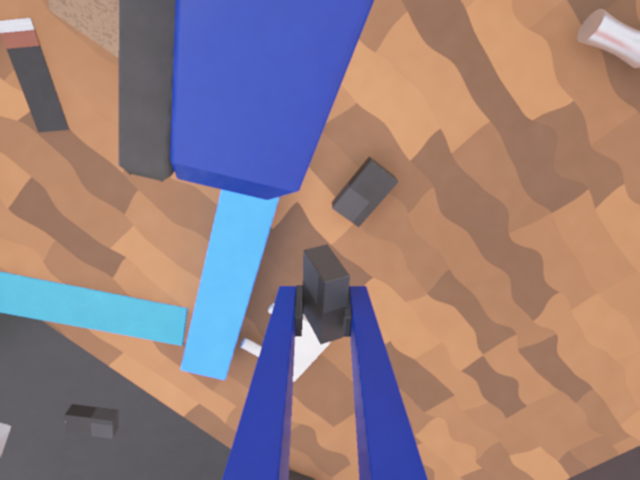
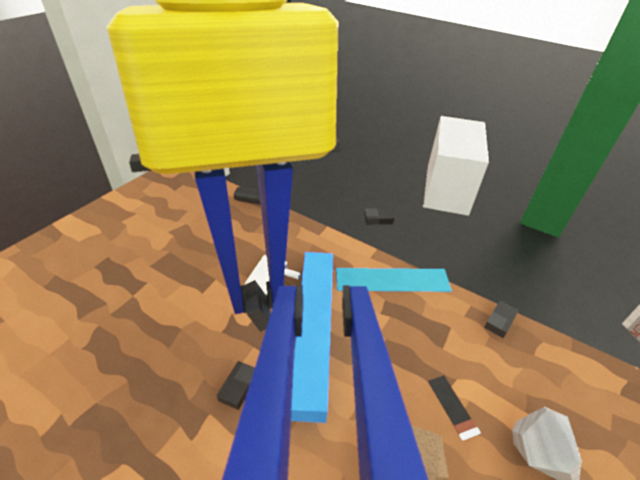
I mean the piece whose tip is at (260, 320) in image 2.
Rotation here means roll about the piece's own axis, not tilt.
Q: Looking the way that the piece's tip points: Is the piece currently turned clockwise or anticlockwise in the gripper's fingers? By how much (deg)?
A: clockwise, 24°
